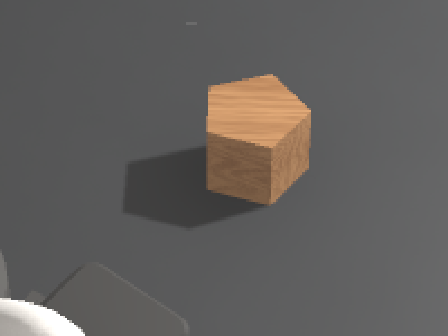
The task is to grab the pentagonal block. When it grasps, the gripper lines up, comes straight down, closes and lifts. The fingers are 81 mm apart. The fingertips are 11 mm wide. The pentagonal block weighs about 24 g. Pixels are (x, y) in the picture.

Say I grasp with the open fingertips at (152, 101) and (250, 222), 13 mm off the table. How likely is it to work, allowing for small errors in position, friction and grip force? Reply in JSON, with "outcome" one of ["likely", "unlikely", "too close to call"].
{"outcome": "unlikely"}
